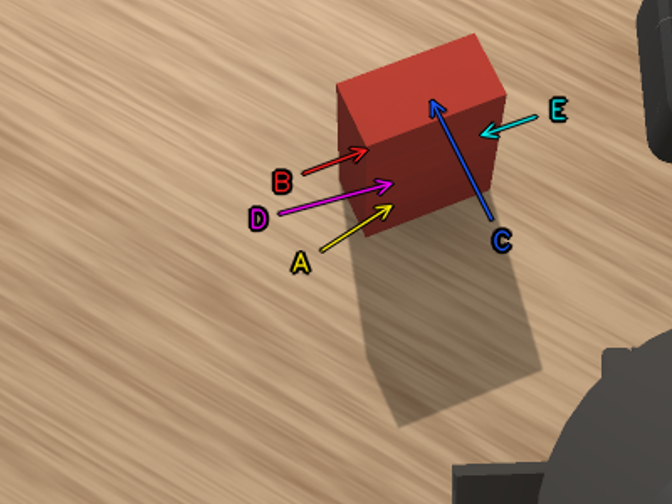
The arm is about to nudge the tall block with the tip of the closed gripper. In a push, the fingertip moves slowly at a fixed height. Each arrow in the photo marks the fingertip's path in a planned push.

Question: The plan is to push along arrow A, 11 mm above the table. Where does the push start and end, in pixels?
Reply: From (322, 250) to (390, 206)

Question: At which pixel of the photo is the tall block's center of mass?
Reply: (417, 140)

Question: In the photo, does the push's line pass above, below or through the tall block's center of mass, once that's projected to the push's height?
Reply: Below it

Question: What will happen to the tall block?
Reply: It slides, and turns counterclockwise by about 10° (seen from above).
